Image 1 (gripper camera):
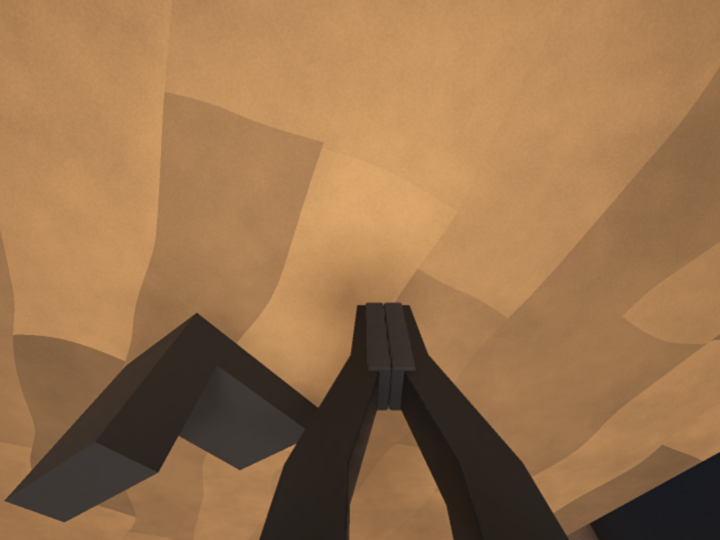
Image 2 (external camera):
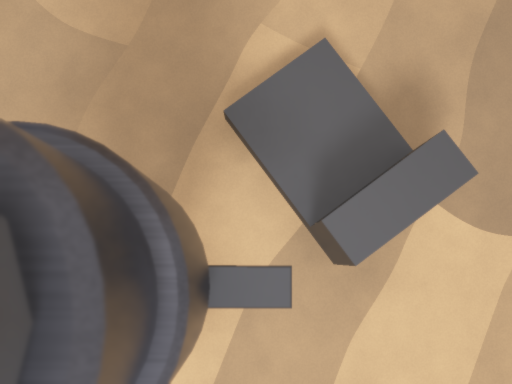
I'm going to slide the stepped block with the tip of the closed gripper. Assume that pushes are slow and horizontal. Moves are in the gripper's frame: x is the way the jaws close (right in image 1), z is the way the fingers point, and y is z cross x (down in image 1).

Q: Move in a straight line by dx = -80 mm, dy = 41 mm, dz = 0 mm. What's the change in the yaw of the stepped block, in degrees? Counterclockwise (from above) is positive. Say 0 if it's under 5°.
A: 0

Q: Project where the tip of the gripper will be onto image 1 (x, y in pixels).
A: [215, 387]

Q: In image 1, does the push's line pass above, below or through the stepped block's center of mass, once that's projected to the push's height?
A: Through it
